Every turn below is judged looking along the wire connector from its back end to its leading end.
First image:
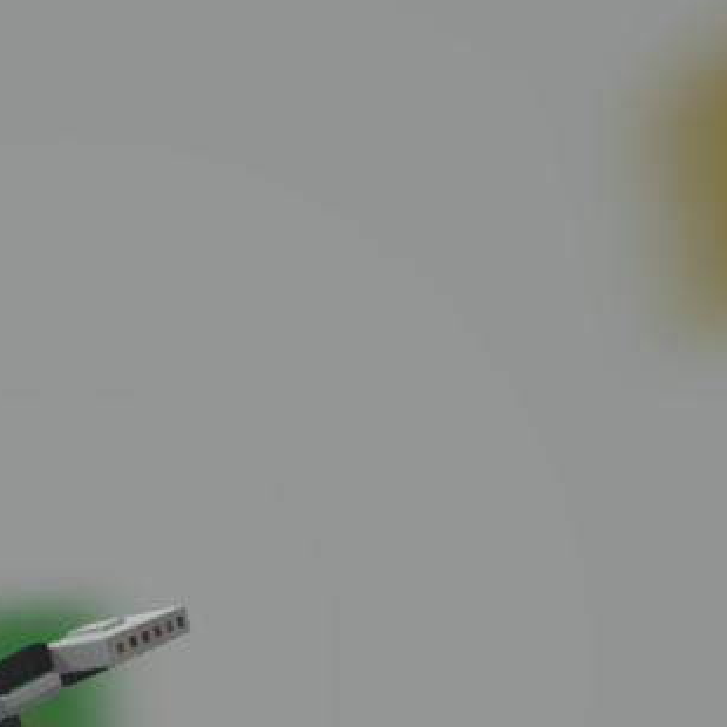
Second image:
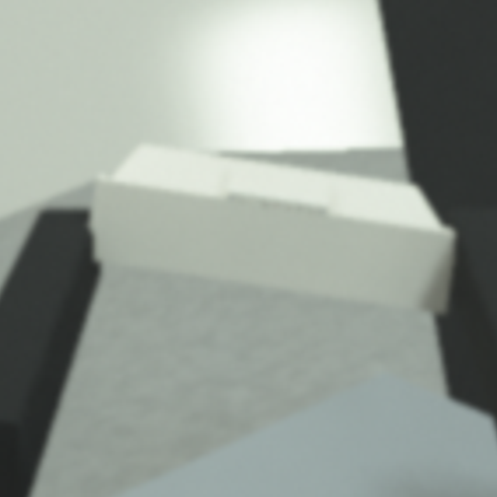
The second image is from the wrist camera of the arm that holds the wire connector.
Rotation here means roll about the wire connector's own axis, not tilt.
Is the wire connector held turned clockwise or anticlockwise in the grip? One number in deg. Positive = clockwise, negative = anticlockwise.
+9

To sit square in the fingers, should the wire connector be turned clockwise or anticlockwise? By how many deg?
anticlockwise, 9 deg

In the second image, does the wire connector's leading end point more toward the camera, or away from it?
away
